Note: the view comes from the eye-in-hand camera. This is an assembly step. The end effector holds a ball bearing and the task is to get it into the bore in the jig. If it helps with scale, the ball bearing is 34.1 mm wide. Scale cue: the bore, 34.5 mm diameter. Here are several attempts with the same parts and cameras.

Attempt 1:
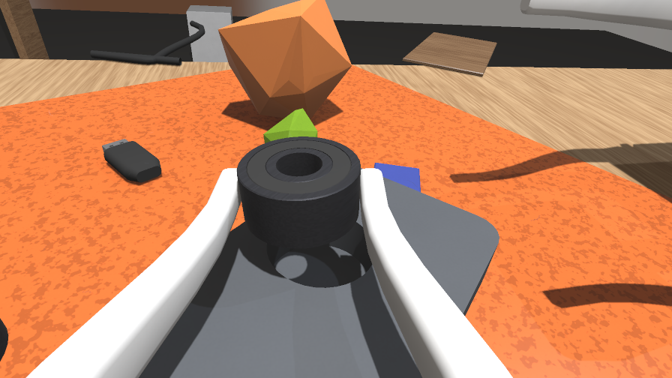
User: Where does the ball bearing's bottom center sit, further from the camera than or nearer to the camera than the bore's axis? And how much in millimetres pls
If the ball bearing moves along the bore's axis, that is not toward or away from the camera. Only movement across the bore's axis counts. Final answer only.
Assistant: further, 1 mm
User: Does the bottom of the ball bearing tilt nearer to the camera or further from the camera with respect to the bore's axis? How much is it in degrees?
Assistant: 0°
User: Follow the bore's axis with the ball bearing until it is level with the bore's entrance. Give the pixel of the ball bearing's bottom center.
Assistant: (301, 242)
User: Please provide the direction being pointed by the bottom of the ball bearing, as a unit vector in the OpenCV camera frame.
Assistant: [0.00, 0.83, 0.57]
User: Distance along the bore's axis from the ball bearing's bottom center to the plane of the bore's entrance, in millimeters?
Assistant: 13 mm

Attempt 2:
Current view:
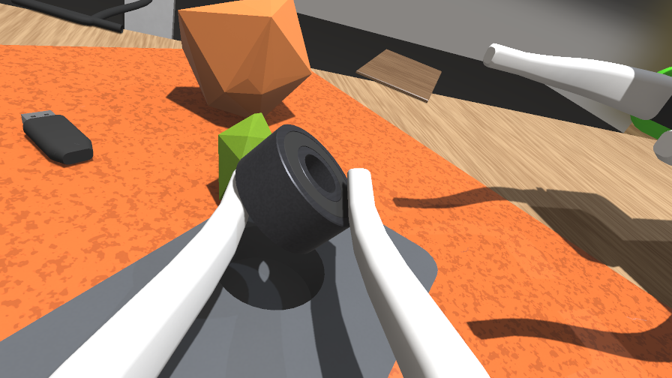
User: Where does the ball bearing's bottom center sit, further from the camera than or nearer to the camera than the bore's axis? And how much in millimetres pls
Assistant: further, 6 mm
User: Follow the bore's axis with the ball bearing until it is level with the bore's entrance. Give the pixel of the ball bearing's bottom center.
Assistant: (268, 248)
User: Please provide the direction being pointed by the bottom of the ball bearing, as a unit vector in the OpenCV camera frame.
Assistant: [-0.76, 0.53, 0.37]
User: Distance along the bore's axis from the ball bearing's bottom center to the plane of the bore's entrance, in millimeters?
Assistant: 19 mm

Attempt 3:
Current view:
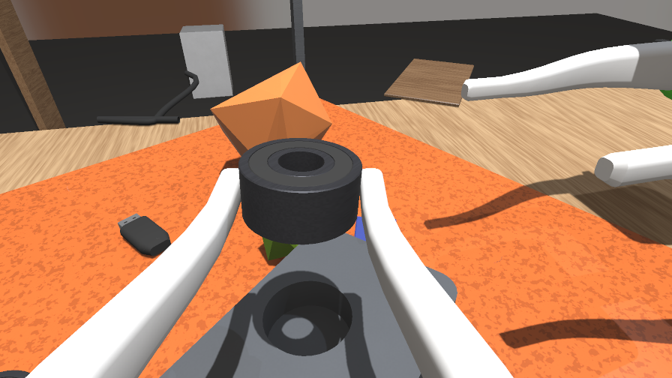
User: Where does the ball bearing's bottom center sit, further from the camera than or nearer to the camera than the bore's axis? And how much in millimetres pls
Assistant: nearer, 4 mm
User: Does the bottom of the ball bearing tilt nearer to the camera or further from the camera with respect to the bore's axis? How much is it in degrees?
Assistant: nearer, 4°
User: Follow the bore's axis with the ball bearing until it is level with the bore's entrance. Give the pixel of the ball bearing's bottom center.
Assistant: (308, 323)
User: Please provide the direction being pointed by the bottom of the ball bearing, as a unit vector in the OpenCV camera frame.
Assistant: [-0.06, 0.87, 0.49]
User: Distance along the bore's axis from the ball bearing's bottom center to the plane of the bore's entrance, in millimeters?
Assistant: 54 mm

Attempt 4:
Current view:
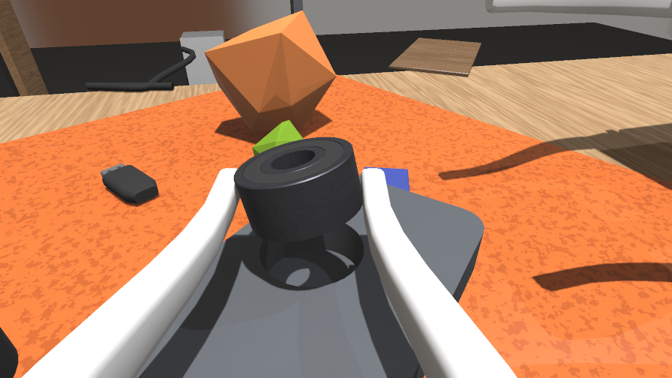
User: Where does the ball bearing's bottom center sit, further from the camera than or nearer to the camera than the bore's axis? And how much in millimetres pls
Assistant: nearer, 4 mm
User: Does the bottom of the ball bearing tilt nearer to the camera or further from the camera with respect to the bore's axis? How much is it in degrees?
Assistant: nearer, 8°
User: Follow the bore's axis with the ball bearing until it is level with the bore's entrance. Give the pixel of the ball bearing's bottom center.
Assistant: (309, 255)
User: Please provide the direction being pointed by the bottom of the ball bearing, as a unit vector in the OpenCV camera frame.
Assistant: [0.22, 0.88, 0.43]
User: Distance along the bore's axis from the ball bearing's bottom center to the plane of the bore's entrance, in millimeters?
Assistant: 19 mm

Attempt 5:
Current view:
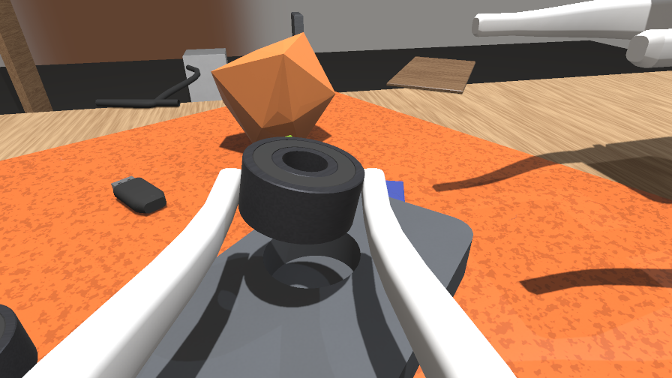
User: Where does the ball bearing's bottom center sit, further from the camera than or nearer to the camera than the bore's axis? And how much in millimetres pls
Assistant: nearer, 10 mm
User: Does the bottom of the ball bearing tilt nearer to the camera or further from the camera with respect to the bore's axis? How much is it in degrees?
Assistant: nearer, 1°
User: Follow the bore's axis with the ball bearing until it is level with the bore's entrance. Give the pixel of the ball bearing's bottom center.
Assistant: (301, 273)
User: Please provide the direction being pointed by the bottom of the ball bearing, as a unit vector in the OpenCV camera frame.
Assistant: [-0.19, 0.86, 0.47]
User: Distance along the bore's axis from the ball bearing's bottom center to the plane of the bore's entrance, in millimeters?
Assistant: 26 mm

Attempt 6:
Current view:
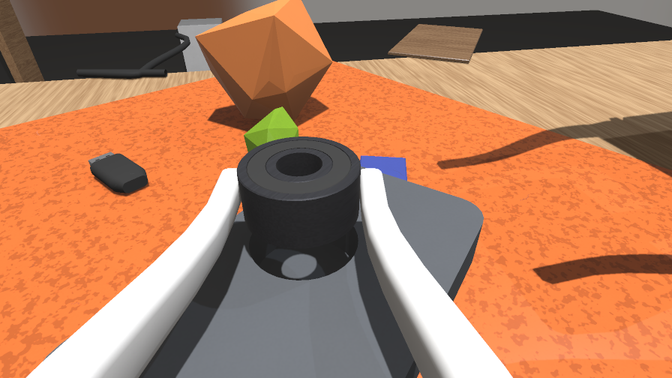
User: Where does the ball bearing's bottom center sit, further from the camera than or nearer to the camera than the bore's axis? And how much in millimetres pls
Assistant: 0 mm
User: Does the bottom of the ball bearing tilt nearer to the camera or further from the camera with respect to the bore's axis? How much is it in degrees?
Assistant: 0°
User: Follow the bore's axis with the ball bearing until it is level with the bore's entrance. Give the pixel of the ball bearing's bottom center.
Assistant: (304, 239)
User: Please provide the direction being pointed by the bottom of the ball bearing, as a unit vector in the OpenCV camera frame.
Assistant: [0.00, 0.83, 0.57]
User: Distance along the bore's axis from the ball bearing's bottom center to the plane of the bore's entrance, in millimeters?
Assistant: 12 mm

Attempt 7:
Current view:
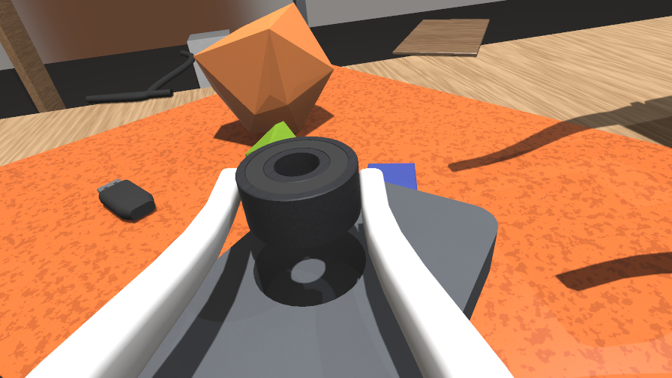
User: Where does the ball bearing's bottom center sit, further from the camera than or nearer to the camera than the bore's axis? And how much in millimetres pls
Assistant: further, 7 mm
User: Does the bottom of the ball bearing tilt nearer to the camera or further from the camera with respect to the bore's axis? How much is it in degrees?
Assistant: 0°
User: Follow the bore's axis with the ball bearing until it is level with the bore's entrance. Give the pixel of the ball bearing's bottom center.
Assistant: (310, 245)
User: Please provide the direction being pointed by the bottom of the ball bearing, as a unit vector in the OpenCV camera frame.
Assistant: [0.09, 0.82, 0.56]
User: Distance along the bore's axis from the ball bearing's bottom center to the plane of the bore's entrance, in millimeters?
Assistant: 15 mm
